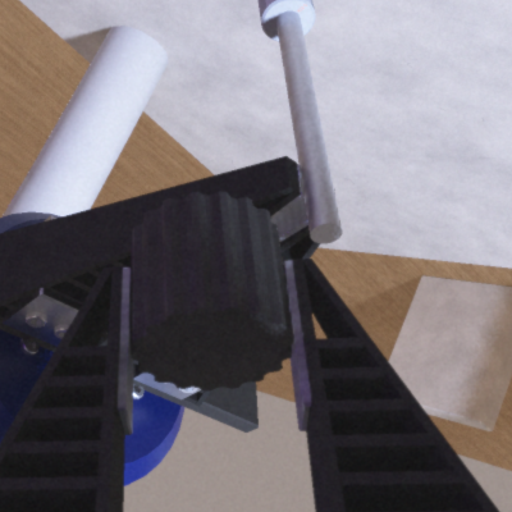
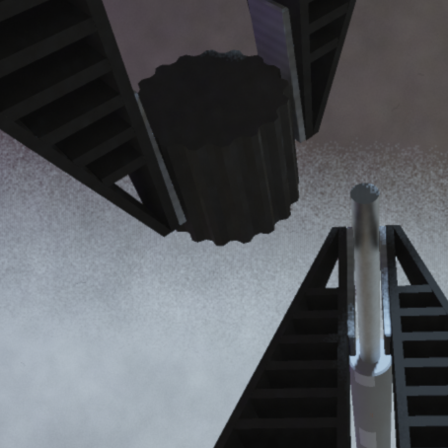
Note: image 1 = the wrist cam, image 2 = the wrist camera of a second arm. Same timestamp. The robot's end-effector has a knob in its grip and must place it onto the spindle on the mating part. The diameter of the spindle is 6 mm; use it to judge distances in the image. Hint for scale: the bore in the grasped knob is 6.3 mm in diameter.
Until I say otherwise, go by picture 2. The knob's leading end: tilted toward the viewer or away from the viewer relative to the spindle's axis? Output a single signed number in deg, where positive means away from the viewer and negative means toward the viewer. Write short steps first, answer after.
Leading end at (232, 192)
20 mm back along its center line: (212, 108)
If it were straight, that would be at (208, 108)
The difference has a component of 0.5 px toward the viewer
At about 3.81 px/mm, that's 0.5 / 3.81 = 0.1 mm
Its tail end leans asin(0.1 / 20) = 0° that way
Answer: 0
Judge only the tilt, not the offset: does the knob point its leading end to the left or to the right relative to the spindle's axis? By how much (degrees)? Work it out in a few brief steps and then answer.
Leading end at (232, 192)
20 mm back along its center line: (212, 108)
If it were straight, that would be at (208, 108)
The difference has a component of 4.0 px to the right
At about 6.17 px/mm, that's 4.0 / 6.17 = 0.6 mm
Its tail end leans asin(0.6 / 20) = 2° that way, so its leading end points to the left
Answer: left, 2 degrees
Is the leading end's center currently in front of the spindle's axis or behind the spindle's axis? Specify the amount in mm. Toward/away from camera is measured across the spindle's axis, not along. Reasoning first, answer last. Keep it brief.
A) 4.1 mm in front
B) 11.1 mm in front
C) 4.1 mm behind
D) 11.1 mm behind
Picture 2: leading end at (232, 192), spindle at (364, 193)
Picture 1: leading end at (204, 240), spindle at (326, 233)
Let g be the gap along the axis, d the offset away from picture 2's camera, and s the offset to the right in picture 2
s ≈ -25.9 mm
In picture 2 it looks 1.1 mm out along the axis: 0.69 g + 0.72 d + 0.11 s = 1.1
In picture 1 it looks -2.5 mm out along the axis: 0.77 g - 0.43 d + 0.46 s = -2.5
Solving: g = 10.0 mm, d = -4.1 mm
Answer: A
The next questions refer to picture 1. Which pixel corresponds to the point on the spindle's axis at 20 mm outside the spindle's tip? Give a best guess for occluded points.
(341, 320)
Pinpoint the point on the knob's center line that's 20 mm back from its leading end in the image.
(211, 338)
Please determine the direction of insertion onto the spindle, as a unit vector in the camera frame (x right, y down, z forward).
[0.03, -0.77, 0.64]
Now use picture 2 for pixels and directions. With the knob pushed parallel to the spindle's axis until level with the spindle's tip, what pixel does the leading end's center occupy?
(241, 227)
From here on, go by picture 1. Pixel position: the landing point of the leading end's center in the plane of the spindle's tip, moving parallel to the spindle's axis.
(202, 198)
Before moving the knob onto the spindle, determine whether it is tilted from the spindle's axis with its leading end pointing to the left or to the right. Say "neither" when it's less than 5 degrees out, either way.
neither
